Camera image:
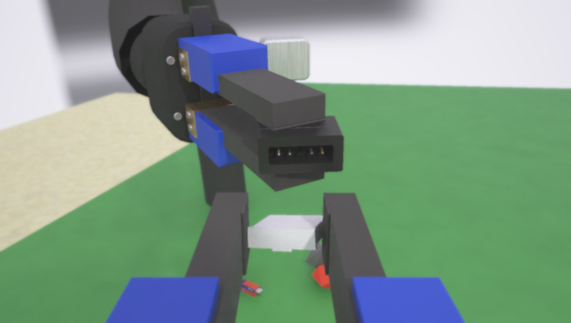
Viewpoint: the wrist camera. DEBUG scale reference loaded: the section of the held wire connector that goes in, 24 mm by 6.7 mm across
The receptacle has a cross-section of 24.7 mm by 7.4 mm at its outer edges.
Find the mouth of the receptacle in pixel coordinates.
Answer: (301, 155)
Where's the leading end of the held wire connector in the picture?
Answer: (297, 223)
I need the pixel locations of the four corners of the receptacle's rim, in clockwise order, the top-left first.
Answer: (268, 147), (333, 144), (333, 162), (268, 165)
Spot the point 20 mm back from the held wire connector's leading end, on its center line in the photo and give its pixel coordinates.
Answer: (281, 237)
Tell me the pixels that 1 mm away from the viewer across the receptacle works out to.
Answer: 2.4
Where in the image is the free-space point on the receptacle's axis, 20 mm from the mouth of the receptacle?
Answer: (304, 178)
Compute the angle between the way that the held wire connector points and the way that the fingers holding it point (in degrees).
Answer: 22°
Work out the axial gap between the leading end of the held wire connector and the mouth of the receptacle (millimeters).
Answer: 4.7 mm
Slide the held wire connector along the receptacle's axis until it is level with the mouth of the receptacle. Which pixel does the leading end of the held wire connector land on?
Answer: (297, 217)
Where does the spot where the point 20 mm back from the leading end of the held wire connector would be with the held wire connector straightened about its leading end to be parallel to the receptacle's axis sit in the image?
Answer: (301, 253)
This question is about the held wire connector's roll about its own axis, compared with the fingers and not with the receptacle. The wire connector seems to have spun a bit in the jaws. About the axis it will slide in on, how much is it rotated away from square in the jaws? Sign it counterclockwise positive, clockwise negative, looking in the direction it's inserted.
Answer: 4°
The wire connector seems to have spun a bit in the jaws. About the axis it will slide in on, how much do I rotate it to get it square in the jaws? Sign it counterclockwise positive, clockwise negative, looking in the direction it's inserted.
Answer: -4°
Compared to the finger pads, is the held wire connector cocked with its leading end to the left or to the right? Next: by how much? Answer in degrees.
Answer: right, 19°
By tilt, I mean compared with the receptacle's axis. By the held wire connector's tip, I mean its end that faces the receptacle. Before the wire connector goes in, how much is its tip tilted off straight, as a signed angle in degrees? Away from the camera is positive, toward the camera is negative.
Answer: +19°
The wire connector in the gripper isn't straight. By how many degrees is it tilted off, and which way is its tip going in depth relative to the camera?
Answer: 19°, tip away from the camera
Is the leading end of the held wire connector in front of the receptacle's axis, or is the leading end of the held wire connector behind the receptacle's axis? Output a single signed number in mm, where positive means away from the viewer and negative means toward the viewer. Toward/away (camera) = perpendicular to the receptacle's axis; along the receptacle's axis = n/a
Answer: 27.0
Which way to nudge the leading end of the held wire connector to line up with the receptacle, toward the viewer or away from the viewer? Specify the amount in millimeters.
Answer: toward, 27.0 mm
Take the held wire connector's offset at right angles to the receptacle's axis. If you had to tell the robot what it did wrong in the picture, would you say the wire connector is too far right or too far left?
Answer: I'd say it's too far left.
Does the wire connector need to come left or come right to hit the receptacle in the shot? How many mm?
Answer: Right, 4.7 mm
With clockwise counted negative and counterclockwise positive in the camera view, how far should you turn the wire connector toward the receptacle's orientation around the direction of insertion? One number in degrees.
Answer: -5°
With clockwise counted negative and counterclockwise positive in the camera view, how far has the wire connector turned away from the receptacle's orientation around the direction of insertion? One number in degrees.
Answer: +5°
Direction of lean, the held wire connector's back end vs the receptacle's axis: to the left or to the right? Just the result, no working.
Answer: left
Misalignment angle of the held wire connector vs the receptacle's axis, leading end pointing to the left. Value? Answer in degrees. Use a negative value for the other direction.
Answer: -18
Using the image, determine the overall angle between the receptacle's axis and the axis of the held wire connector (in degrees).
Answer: 26°
